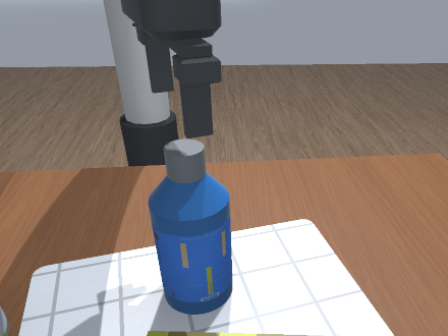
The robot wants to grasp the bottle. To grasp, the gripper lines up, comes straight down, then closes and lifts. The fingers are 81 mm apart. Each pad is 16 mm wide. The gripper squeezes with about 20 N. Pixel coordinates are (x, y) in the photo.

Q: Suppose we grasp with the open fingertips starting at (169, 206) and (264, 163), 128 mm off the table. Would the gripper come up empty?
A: Yes.
